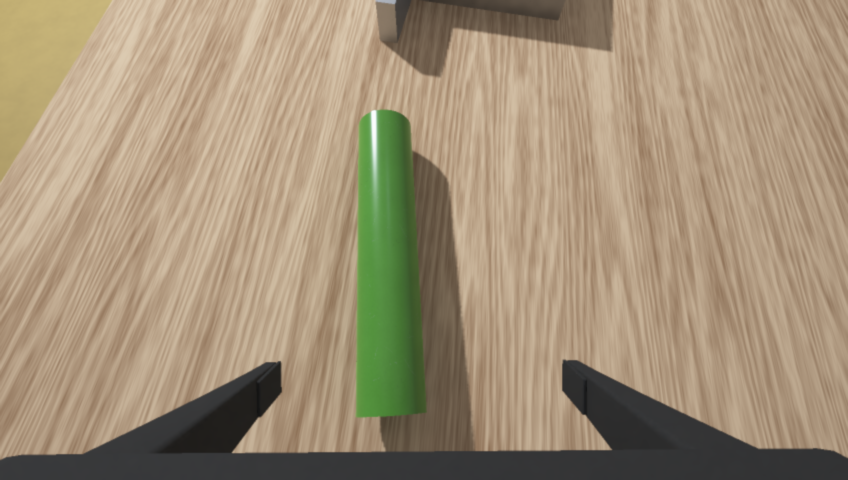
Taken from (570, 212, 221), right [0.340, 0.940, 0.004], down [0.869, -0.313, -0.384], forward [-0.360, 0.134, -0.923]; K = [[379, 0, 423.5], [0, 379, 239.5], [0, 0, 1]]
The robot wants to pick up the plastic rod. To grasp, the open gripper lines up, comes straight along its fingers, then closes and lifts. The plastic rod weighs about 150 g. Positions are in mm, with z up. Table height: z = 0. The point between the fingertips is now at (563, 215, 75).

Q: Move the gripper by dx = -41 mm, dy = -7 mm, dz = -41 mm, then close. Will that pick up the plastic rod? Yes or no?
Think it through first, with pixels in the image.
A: Open fingertips: (278, 303) and (482, 302)
Their height above the table: 34 mm
Way in: clear.
The fingers overlap it by 3 mm from their tips.
They meet a corner or a slope.
That's too steep for friction to hold.
Answer: No
